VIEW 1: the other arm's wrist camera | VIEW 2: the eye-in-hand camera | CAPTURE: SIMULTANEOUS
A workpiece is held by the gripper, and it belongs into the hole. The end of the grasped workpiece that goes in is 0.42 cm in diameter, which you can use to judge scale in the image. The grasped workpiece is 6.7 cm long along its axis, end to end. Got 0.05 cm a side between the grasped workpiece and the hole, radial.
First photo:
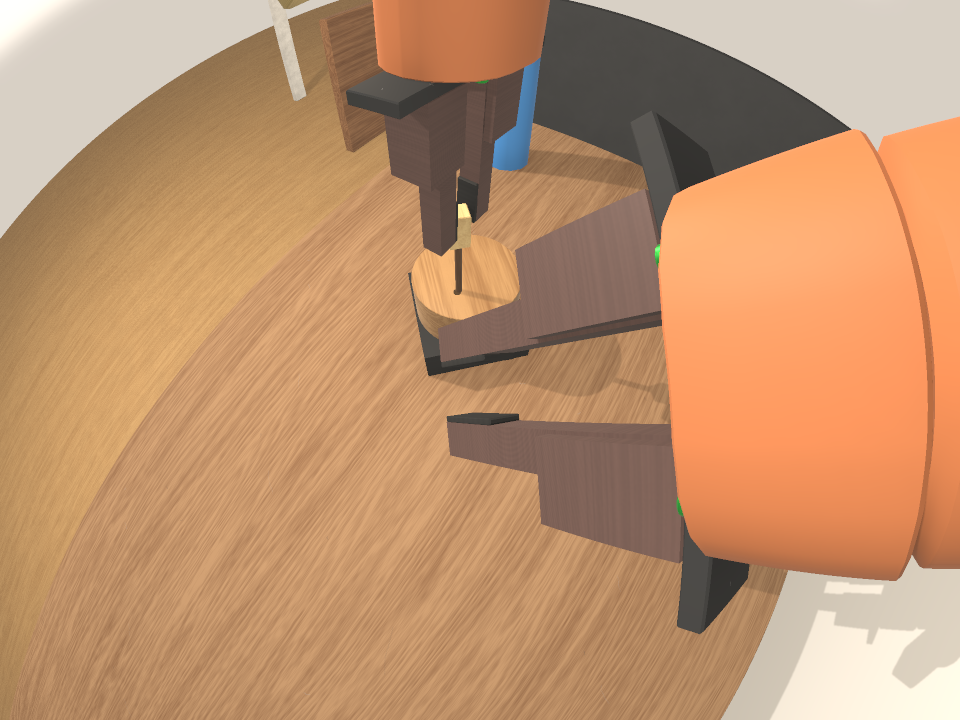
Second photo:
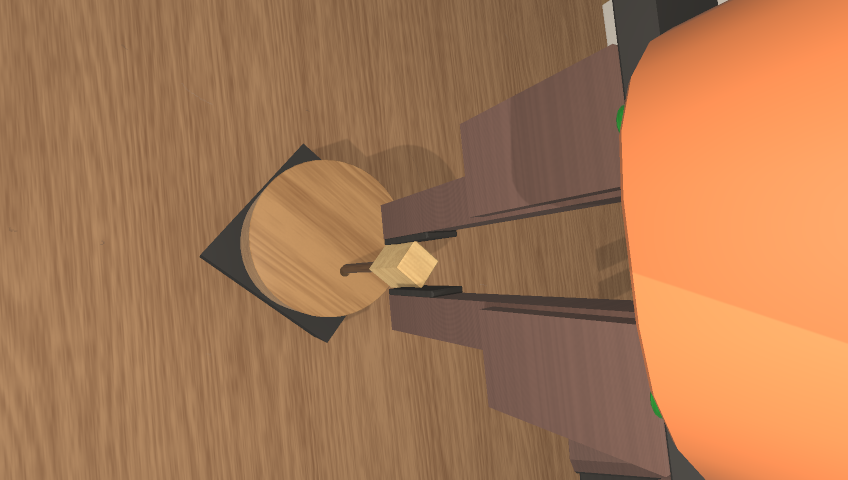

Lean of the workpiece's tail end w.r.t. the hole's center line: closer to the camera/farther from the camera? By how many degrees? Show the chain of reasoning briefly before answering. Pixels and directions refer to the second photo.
If it were straight, the workpiece would be seen about 19° from end-on
It's seen about 20° from end-on
Its tail end leans 20 - 19 = 1° farther from the camera, so its leading end points closer to the camera
=> 1 degree farther

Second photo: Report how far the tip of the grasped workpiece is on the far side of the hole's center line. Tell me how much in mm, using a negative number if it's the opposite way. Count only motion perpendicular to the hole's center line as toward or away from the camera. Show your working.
The second photo: leading end at (346,268), hole at (345,271)
The first photo: leading end at (458,290), hole at (457,291)
Let g be the gap along the axis, d the offset away from the second photo's camera, and s the offset downward in the second photo
s ≈ -1.2 mm
In the second photo it looks 0.7 mm out along the axis: 0.33 g + 0.94 d + 0.01 s = 0.7
In the first photo it looks 1.2 mm out along the axis: 0.6 g - 0.52 d - 0.61 s = 1.2
Solving: g = 1.1 mm, d = 0.4 mm
=> 0.4
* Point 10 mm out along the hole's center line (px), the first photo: (456,282)
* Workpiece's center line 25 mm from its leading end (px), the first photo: (458,264)
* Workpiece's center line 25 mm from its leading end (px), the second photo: (367,267)
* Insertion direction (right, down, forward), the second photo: [-0.50, 0.09, 0.86]
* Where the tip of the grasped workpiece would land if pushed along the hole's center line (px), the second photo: (345,268)
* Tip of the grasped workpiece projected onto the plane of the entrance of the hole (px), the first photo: (458,291)
